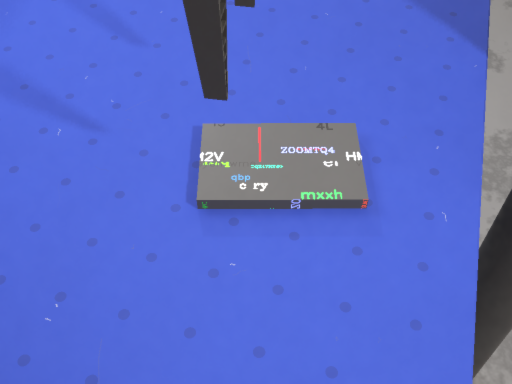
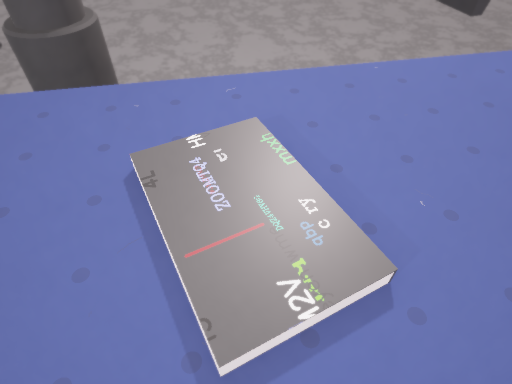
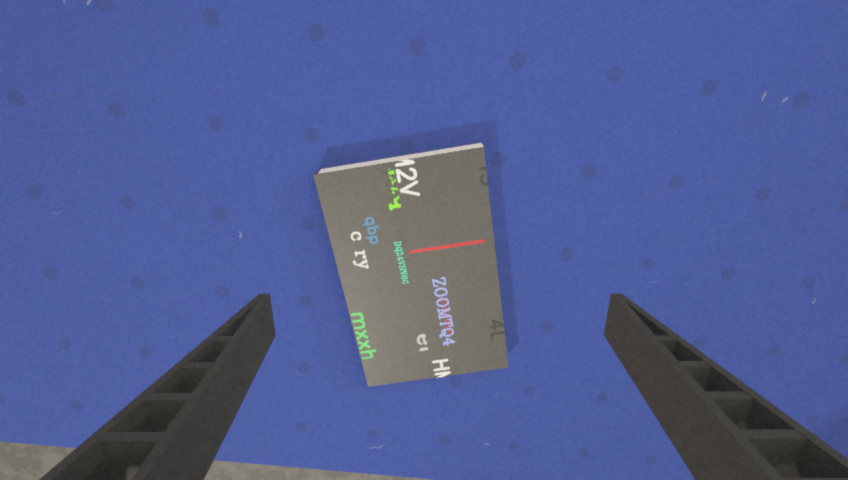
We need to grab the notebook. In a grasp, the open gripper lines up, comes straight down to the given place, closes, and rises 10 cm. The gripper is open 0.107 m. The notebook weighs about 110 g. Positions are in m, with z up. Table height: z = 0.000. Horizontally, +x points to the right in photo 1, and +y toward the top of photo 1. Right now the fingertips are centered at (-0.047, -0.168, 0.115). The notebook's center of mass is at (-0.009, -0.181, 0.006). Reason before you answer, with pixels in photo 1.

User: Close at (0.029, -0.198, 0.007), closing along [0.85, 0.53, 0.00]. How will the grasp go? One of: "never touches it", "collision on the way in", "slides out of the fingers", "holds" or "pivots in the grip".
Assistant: Open fingertips: (272, 204) and (375, 152)
Their height above the table: 0.007 m
Way in: a finger hits the notebook at (263, 196).
Answer: collision on the way in
